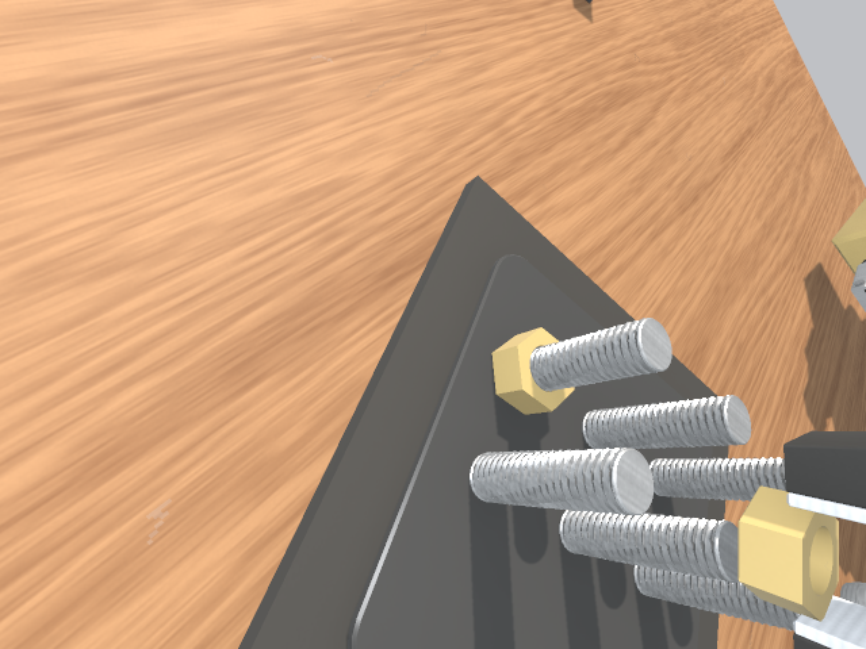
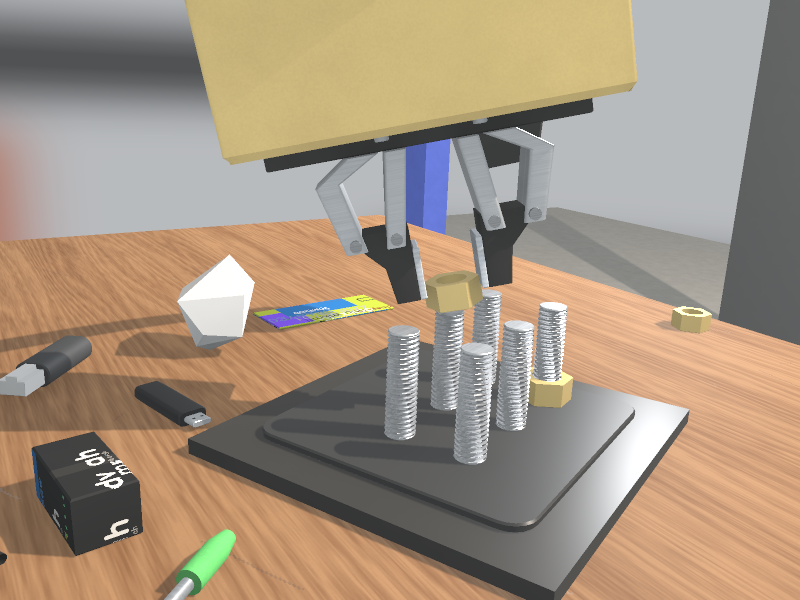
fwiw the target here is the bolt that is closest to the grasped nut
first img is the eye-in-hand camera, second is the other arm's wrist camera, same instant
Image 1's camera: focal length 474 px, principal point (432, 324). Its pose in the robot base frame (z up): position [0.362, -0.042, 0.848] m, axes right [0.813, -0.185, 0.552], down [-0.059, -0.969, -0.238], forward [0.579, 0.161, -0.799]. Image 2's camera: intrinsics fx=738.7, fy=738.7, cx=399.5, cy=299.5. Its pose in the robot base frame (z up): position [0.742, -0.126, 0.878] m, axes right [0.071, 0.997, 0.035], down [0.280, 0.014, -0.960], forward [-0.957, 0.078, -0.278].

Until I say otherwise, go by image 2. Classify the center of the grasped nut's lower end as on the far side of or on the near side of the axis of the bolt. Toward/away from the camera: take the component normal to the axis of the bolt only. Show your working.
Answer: Image 2: leading end at (455, 303), bolt at (450, 309)
Image 1: leading end at (758, 541), bolt at (733, 551)
Let g be the gap along the axis, d the offset away from image 2's camera, and s the offset to the right in image 2
s ≈ 1.8 mm
In image 2 it looks 2.5 mm out along the axis: 0.96 g + 0.29 d = 2.5
In image 1 it looks 4.7 mm out along the axis: 0.9 g - 0.43 d - 0.1 s = 4.7
Solving: g = 3.7 mm, d = -3.6 mm
Answer: near side
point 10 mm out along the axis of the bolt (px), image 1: (789, 559)
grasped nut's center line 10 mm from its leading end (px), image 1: (820, 560)
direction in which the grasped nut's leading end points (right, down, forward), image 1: [-0.57, 0.03, 0.82]
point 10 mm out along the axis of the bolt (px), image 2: (451, 285)
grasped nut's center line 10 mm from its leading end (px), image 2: (451, 279)
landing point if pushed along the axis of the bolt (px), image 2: (454, 312)
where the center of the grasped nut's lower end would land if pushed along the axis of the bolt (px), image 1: (739, 539)
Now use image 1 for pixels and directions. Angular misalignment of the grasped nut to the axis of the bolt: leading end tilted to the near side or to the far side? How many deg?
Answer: near side, 4 degrees
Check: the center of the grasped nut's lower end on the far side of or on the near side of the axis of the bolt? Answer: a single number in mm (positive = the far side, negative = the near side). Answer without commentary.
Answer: 3.2
